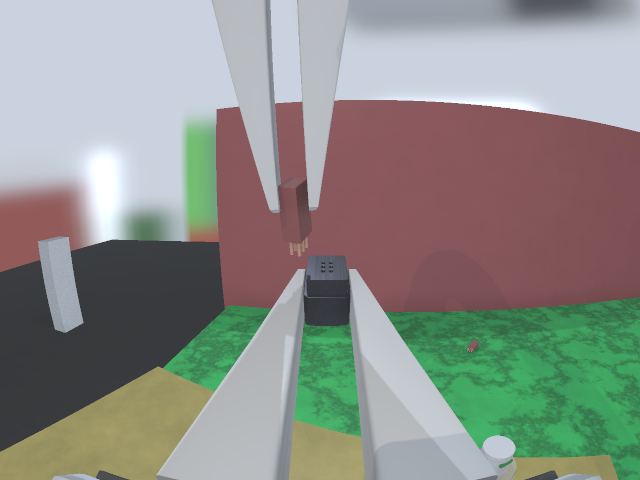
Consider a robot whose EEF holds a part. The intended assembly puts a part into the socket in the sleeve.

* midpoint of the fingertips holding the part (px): (294, 207)
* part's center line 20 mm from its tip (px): (295, 207)
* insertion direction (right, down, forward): [0.00, 0.90, 0.43]
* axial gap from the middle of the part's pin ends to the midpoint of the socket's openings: 0.009 m
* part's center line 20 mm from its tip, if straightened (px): (297, 206)
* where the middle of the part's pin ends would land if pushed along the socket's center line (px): (300, 268)
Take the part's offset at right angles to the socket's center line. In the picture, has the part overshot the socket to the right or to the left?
It has overshot to the left.
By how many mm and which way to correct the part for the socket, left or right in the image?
12 mm right
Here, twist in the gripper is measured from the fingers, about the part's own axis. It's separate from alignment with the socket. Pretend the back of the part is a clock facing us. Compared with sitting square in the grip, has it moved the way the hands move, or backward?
It has moved the way the hands move, 24°.
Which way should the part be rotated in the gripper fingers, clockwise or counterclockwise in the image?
Counterclockwise
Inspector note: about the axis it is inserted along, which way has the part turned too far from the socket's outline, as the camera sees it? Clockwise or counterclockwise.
clockwise
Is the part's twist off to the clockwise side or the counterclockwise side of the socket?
clockwise
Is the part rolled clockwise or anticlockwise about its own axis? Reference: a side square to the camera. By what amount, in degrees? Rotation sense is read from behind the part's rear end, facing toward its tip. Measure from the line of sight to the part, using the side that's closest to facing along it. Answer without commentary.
28° clockwise
